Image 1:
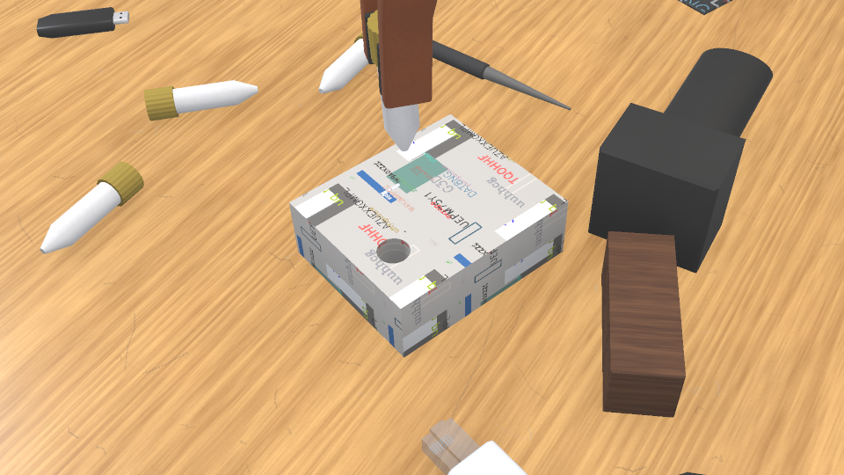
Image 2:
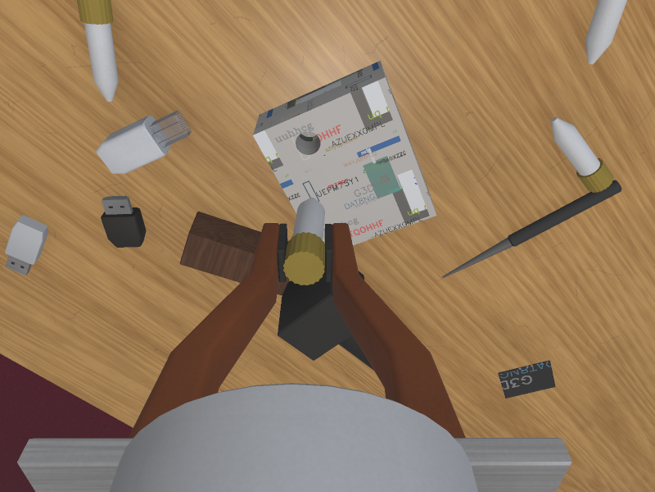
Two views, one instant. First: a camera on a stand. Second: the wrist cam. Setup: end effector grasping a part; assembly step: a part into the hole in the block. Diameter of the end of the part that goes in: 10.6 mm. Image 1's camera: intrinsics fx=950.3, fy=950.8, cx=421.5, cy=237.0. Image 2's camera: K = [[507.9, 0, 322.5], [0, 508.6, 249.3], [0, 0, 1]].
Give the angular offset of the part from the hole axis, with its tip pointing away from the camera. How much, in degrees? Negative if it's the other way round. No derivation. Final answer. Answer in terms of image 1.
2

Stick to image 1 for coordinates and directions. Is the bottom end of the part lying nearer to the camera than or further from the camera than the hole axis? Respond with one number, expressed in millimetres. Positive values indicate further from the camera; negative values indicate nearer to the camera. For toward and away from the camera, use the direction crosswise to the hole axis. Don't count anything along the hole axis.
4.2

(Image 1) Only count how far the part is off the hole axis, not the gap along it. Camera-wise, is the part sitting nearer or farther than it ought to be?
farther
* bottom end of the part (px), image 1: (404, 148)
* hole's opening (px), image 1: (393, 250)
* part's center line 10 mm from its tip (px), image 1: (401, 123)
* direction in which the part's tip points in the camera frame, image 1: [0.06, 0.66, 0.75]
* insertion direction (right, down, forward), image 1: [0.03, 0.69, 0.72]
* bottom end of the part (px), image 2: (312, 200)
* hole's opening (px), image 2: (308, 143)
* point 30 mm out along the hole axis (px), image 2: (305, 173)
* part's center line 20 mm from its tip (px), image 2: (309, 226)
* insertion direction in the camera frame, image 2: [0.01, -0.58, 0.82]
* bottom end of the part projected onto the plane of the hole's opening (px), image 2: (314, 156)
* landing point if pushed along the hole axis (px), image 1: (409, 240)

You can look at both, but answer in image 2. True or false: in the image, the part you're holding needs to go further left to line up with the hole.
True

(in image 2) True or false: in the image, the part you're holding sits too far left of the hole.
False
